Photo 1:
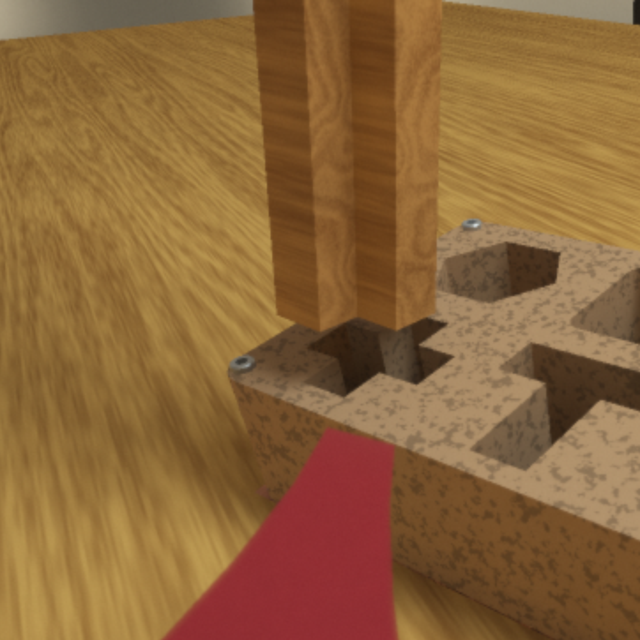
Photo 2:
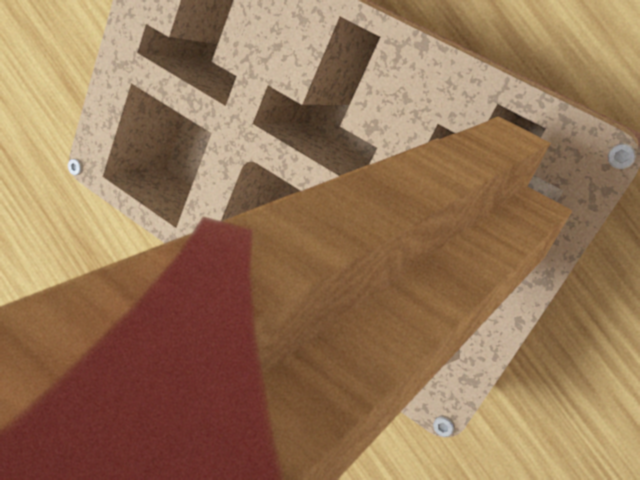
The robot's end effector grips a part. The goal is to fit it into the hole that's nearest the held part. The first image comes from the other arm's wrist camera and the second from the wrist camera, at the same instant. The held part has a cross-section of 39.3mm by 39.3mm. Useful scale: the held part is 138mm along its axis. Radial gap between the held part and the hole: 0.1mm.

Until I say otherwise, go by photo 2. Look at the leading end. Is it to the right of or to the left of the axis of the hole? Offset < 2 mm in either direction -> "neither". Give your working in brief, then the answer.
Leading end at (489, 196), hole at (485, 179)
Gap along the axis ≈ 13.3 mm
Pushed straight in, it lands at (499, 190)
Its miss has a component of 15.0 px right
Scale that way ≈ 3.59 px/mm
Offset = 15.0 / 3.59 = 4.2 mm
=> Right

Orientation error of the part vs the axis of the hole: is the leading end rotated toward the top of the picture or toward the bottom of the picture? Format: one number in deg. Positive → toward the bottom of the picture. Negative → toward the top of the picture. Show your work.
Leading end at (489, 196)
50 mm back along its center line: (401, 254)
If it were straight, that would be at (437, 228)
The difference has a component of 30.4 px toward the bottom of the picture
At about 4.95 px/mm, that's 30.4 / 4.95 = 6.1 mm
Its back end leans asin(6.1 / 50) = 7° that way, so its leading end points toward the top of the picture
=> -7

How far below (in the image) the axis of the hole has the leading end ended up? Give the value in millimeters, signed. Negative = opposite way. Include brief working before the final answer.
Leading end at (489, 196), hole at (485, 179)
Gap along the axis ≈ 13.3 mm
Pushed straight in, it lands at (499, 190)
Its miss has a component of 11.0 px toward the bottom of the picture
Scale that way ≈ 3.52 px/mm
Offset = 11.0 / 3.52 = 3.1 mm
=> 3.1

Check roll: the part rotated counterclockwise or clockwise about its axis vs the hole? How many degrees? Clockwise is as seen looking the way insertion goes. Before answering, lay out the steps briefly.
Across its leading end, its midline runs from (427, 161) to (558, 234)
Matched to the hole, that would run from (428, 160) to (557, 236)
So it's rolled about 2° counterclockwise
=> Counterclockwise, 2 degrees
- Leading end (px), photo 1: (356, 300)
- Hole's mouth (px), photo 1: (378, 351)
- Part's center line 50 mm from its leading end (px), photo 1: (350, 91)
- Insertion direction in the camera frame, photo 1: [0.11, 0.81, 0.57]
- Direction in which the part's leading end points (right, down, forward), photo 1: [-0.06, 0.87, 0.50]
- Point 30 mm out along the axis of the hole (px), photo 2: (459, 191)
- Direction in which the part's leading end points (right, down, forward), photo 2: [0.57, -0.29, 0.77]
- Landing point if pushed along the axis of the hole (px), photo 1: (366, 345)

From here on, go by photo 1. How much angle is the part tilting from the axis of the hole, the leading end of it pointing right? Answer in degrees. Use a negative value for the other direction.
-11

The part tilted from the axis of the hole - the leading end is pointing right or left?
Left
